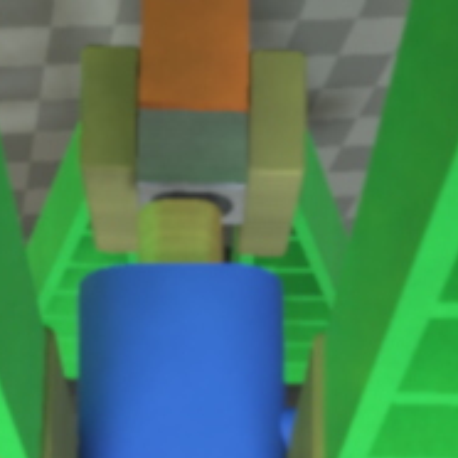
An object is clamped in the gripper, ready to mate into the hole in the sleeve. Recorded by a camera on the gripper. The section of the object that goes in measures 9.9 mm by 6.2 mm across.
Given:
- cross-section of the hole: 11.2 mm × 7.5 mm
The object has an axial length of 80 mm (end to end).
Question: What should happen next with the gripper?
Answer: Shift the object 1.4 mm right and 18.2 mm away from the camera. Then push it straight in.
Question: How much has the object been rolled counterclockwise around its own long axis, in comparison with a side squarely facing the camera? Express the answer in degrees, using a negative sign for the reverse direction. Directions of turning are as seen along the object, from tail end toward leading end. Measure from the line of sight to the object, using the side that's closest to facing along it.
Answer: -0.3
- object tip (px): (179, 212)
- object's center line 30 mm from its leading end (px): (182, 455)
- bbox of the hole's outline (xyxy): [149, 191, 233, 219]
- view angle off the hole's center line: 62.0 deg
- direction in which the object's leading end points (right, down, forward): [-0.01, -0.98, 0.21]
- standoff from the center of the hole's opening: 10.5 mm
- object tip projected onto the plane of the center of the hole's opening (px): (181, 131)
